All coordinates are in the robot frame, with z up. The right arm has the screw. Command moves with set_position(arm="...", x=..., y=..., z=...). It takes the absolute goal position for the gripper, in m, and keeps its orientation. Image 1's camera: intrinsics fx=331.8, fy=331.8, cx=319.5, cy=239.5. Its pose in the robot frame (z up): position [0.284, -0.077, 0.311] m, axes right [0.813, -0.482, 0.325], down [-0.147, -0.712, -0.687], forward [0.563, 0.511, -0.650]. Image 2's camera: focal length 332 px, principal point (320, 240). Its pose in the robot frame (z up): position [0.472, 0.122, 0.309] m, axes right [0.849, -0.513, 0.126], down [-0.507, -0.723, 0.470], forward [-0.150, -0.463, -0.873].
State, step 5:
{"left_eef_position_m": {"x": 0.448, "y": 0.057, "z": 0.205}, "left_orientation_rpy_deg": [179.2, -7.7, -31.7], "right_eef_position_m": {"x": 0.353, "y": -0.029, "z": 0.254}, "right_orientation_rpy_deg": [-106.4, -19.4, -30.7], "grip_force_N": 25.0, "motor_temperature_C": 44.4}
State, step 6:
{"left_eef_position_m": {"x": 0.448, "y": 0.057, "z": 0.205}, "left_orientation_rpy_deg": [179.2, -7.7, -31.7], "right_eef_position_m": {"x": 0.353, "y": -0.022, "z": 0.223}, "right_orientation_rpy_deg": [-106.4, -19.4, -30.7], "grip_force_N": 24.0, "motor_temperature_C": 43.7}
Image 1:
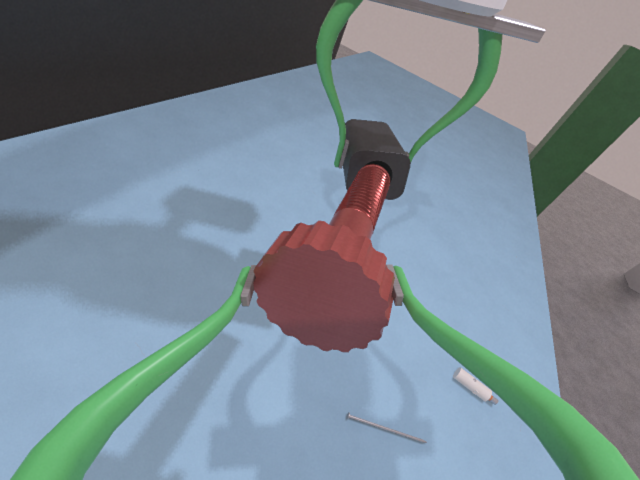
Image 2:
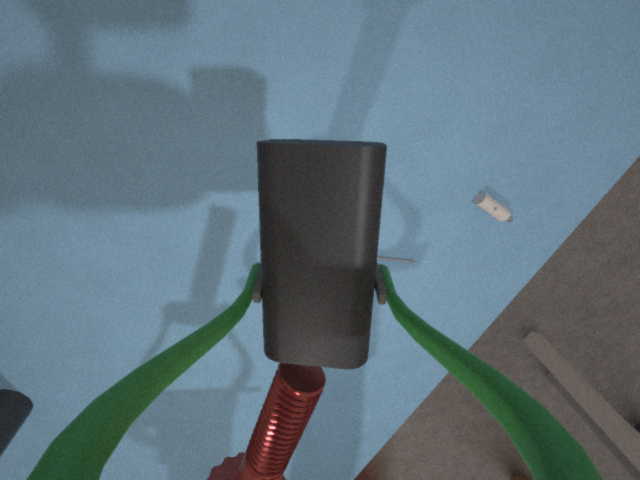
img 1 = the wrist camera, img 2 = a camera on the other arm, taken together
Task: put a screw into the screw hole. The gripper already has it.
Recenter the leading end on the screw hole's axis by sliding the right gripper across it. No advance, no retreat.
set_position(arm="right", x=0.357, y=-0.025, z=0.221)

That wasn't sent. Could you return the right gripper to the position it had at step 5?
set_position(arm="right", x=0.353, y=-0.029, z=0.254)
